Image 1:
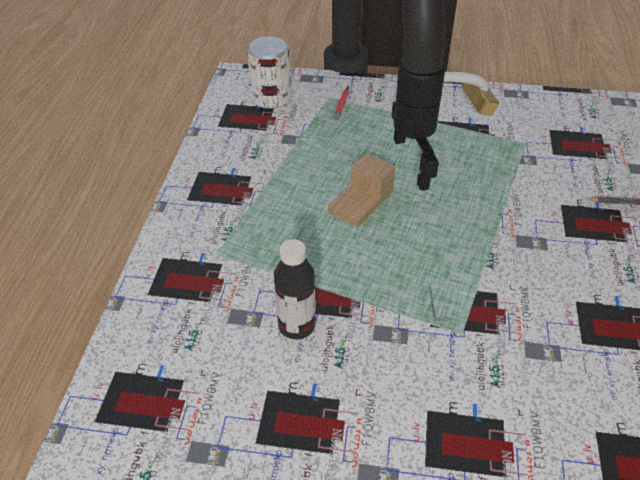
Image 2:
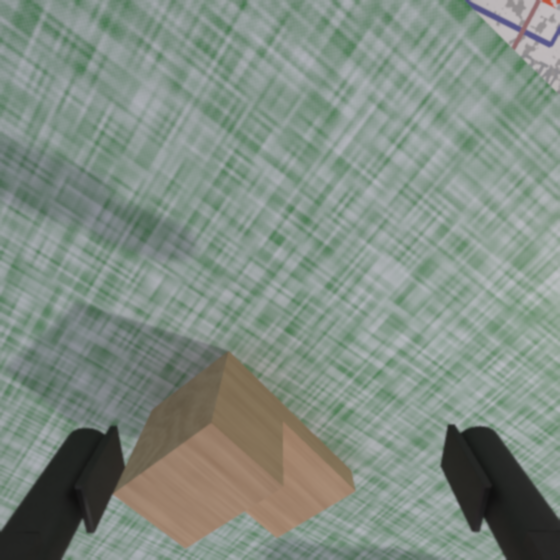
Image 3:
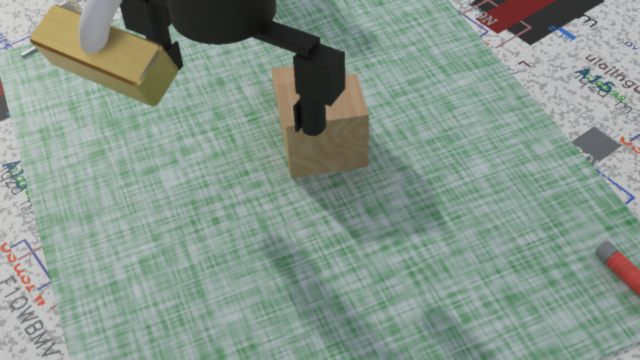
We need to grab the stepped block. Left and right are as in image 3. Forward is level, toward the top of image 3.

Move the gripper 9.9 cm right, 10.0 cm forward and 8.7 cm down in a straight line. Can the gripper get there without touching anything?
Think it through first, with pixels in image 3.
Path of the gripper's tip: (237, 97) to (382, 87)
Height above the table: 7.7 cm to -1.0 cm
After 4.8 cm, a finger hits the stepped block at (354, 111).
Answer: No.
